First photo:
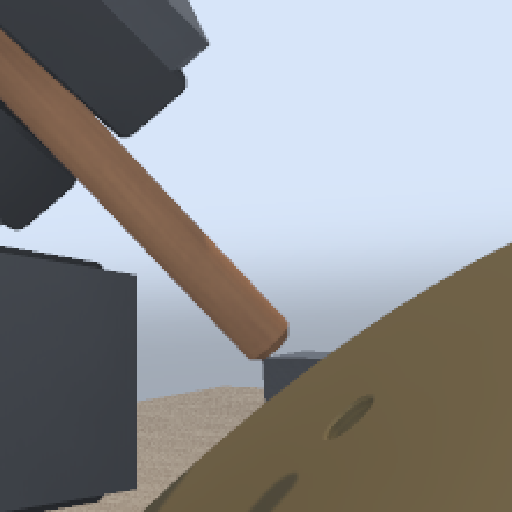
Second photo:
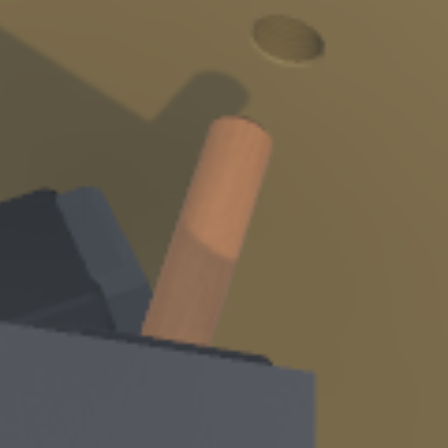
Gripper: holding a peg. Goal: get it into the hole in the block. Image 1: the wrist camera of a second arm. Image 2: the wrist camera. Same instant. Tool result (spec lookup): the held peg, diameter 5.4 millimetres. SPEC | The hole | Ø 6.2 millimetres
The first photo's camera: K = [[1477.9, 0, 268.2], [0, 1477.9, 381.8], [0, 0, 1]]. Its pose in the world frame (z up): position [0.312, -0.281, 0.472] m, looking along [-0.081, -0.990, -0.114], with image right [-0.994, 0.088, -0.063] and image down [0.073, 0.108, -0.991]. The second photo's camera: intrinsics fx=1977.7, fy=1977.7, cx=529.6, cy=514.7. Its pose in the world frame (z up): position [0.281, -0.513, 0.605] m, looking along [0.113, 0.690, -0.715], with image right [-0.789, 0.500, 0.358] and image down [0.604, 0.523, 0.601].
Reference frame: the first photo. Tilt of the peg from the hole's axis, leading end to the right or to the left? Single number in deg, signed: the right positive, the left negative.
2
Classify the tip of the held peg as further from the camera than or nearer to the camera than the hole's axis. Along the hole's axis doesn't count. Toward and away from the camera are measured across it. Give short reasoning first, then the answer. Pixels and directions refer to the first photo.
The first photo: leading end at (274, 347), hole at (348, 417)
The second photo: leading end at (243, 129), hole at (286, 41)
Let g be the gap along the axis, d the offset away from the first photo's camera, and s the offset to the right in the first photo
s ≈ -1.0 mm
In the first photo it looks 10.1 mm out along the axis: 0.96 g + 0.28 d = 10.1
In the second photo it looks -1.6 mm across the axis (right is positive): -0.72 d + 0.7 s = -1.6
Solving: g = 10.2 mm, d = 1.3 mm
So: Further
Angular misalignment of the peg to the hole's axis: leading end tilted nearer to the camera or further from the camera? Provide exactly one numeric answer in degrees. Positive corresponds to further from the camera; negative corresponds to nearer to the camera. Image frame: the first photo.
-1
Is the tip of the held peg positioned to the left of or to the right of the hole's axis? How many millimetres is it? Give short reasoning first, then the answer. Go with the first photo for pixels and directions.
Leading end at (274, 347), hole at (348, 417)
Gap along the axis ≈ 10.1 mm
Pushed straight in, it lands at (339, 420)
Its miss has a component of 9.4 px to the left
Scale that way ≈ 9.9 px/mm
Offset = 9.4 / 9.9 = 0.9 mm
So: Left, 0.9 mm
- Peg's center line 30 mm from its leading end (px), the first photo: (63, 123)
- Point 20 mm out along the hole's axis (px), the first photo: (218, 268)
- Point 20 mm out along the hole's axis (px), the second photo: (236, 233)
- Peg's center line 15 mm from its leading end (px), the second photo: (195, 278)
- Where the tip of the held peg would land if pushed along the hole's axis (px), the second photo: (269, 35)
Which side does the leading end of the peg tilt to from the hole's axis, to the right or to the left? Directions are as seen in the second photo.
Right
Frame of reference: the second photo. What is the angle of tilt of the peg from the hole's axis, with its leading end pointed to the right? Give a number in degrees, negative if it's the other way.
3
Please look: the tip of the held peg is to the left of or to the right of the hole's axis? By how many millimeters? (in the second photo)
Left, 1.6 mm
